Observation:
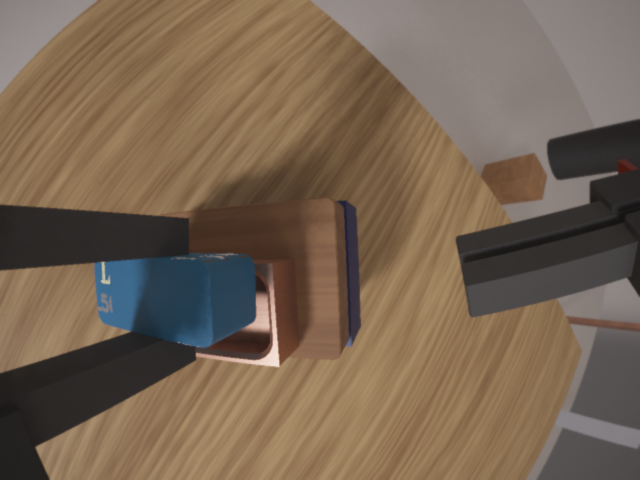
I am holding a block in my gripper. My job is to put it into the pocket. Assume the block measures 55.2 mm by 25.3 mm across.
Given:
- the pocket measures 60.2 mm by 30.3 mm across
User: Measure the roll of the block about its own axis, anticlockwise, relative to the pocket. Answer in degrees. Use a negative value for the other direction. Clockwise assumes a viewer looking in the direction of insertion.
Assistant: -2

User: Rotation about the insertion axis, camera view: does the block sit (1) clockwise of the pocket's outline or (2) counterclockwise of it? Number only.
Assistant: 1

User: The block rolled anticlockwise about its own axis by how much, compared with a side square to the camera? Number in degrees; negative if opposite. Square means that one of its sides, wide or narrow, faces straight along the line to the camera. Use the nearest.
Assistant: -13

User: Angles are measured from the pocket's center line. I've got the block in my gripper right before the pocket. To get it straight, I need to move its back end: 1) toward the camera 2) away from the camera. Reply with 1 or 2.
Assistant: 1

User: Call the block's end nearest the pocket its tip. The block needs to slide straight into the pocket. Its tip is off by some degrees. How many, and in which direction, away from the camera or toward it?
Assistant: 2 degrees, toward the camera.

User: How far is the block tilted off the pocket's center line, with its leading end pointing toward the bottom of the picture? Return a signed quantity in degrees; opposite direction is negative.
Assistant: 0
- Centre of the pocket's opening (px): [196, 312]
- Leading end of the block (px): [193, 286]
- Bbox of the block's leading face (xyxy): [143, 252, 257, 326]
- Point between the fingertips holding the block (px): [175, 289]
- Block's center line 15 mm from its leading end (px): [167, 291]
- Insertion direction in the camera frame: [0.24, 0.00, 0.97]
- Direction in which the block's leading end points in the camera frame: [0.27, -0.01, 0.96]
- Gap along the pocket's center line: 0.0009 m
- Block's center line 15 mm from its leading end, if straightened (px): [167, 291]
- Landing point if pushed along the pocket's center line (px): [194, 285]
